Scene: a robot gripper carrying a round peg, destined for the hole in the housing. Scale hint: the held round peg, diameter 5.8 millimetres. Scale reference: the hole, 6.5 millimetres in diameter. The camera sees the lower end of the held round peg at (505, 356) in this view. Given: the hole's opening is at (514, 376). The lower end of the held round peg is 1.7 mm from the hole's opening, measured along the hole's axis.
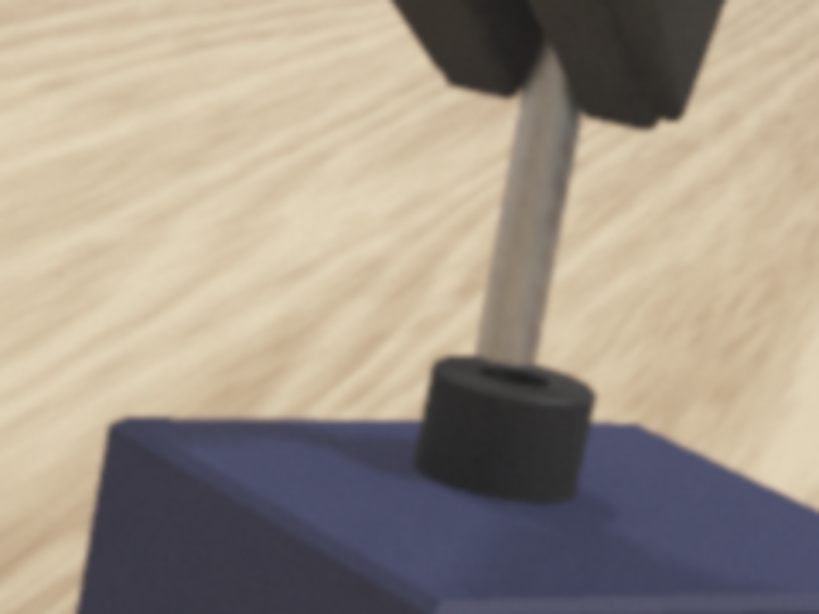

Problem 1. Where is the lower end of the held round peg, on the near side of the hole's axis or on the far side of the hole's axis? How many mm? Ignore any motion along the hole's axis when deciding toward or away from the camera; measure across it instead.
near side, 0.4 mm
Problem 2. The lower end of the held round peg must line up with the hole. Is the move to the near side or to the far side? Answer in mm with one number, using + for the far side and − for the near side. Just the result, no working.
0.4
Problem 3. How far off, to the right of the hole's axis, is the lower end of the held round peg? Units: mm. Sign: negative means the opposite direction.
-1.2
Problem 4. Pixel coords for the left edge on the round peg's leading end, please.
(473, 350)
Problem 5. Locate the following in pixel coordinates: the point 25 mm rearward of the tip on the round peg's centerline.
(555, 86)
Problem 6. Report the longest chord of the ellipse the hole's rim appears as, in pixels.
72 px
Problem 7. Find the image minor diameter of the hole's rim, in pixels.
15 px
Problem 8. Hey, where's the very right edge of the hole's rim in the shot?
(550, 383)
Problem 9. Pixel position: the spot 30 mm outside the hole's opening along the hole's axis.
(580, 53)
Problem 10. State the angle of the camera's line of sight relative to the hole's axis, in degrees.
77.5°
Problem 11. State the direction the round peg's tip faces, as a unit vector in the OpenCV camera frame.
[-0.14, 0.95, 0.27]
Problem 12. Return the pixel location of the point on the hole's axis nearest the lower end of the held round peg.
(518, 358)
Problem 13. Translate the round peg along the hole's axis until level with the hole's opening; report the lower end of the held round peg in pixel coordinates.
(501, 374)
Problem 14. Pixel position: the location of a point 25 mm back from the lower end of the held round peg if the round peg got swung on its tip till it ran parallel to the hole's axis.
(560, 87)
